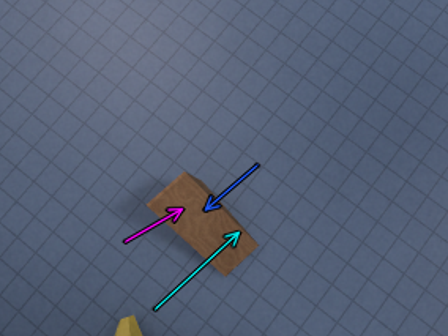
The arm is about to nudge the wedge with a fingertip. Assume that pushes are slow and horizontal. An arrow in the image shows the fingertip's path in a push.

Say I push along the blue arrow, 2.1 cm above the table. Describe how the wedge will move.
It slides along with almost no turn.
